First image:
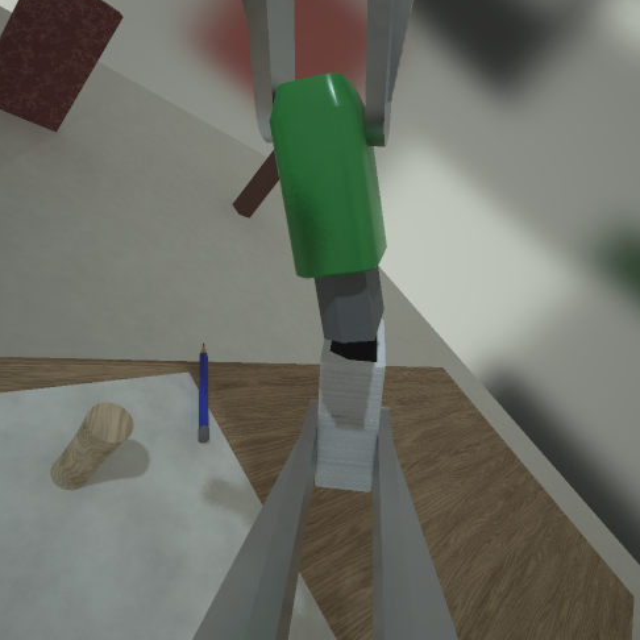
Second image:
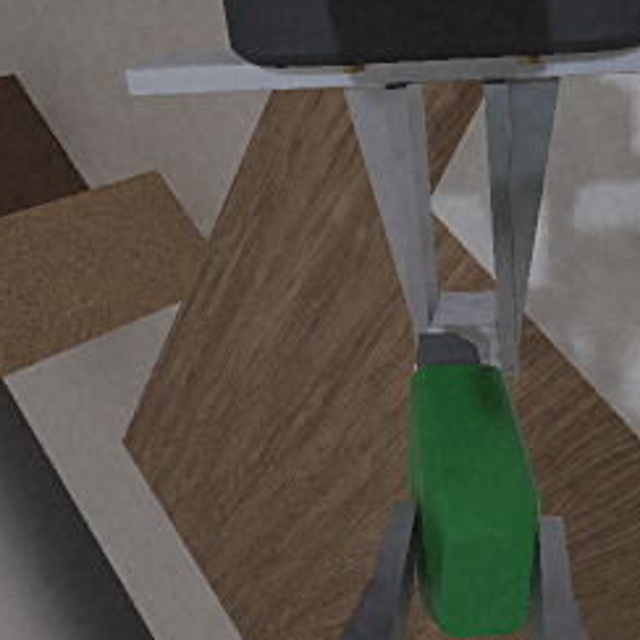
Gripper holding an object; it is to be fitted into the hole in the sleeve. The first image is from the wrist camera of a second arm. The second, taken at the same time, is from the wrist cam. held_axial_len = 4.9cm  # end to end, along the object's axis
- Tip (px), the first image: (355, 326)
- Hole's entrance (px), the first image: (354, 338)
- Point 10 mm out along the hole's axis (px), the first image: (357, 303)
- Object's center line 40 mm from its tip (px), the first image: (326, 135)
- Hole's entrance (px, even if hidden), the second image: (456, 413)
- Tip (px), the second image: (445, 374)
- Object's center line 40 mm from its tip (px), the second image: (475, 536)
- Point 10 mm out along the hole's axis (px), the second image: (450, 438)
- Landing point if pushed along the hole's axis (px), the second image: (452, 346)
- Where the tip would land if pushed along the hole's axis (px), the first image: (351, 373)
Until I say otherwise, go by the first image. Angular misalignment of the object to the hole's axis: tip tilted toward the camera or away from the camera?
Toward
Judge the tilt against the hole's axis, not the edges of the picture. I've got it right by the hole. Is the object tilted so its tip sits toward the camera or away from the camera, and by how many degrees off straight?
Tip toward the camera, 11°
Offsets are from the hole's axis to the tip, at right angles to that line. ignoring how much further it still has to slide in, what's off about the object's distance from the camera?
it's too close
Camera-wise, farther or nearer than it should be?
Nearer
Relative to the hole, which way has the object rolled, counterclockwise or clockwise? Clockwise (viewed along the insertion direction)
Clockwise
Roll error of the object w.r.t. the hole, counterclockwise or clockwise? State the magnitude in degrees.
Clockwise, 6°
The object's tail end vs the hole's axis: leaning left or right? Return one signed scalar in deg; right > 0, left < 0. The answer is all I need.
-13
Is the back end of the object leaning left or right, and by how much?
Left, 13°
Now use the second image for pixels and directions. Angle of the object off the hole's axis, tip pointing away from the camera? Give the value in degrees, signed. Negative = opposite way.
-7
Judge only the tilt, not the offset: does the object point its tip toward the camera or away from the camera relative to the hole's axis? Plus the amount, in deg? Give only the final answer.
Toward, 7°
